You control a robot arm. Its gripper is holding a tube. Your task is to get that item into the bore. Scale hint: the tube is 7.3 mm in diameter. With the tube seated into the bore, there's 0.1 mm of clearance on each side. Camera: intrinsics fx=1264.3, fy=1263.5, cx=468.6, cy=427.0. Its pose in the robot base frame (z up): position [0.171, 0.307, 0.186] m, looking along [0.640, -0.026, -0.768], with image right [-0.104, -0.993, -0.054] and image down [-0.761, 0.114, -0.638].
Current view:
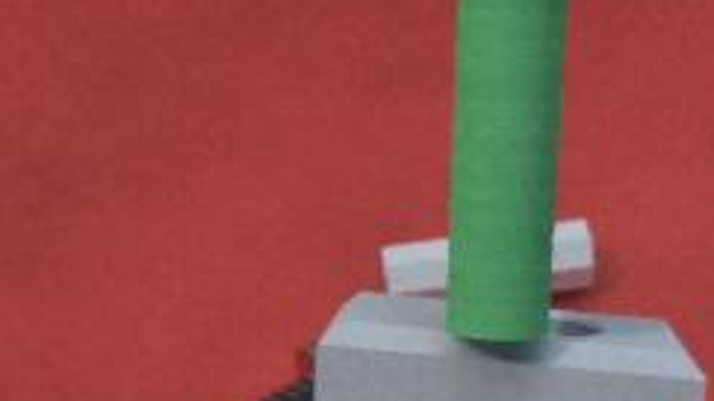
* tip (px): [496, 331]
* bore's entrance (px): [552, 323]
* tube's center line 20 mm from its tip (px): [511, 38]
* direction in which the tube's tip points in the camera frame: [-0.04, 0.97, 0.25]
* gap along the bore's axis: 0.3 mm
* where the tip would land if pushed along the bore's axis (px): [496, 335]
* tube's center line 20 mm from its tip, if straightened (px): [525, 39]
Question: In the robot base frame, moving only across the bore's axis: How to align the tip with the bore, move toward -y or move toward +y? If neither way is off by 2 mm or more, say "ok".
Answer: -y
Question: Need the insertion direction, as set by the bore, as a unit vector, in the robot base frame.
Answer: [-0.55, 0.19, -0.82]
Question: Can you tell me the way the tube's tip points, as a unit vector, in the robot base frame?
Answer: [-0.57, 0.15, -0.81]
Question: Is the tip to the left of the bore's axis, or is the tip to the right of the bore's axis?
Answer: left
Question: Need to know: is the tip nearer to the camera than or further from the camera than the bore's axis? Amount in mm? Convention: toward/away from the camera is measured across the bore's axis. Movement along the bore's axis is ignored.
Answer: nearer, 6.7 mm
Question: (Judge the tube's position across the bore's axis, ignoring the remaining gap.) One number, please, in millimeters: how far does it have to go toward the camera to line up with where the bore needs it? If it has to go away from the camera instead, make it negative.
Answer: -6.7 mm
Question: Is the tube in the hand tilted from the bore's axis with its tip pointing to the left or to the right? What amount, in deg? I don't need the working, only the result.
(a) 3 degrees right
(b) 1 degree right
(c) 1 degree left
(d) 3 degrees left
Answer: a
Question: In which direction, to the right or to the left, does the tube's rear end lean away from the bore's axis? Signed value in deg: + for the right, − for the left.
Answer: -3
